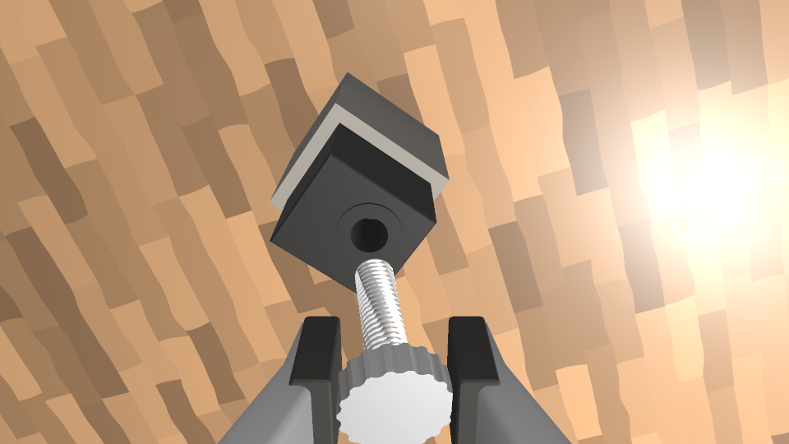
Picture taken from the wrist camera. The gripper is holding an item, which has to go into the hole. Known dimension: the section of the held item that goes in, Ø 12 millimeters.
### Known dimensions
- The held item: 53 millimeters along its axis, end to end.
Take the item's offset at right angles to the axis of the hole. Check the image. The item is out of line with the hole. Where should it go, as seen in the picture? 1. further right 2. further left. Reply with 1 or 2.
2
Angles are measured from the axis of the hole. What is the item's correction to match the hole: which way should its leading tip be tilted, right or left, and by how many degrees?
Right, 8 degrees
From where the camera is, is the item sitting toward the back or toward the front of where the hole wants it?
front
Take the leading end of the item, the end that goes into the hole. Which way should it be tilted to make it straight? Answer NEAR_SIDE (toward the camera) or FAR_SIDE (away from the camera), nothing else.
FAR_SIDE
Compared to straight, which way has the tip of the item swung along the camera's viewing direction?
Toward the camera
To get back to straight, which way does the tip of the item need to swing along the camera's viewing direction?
Away from the camera
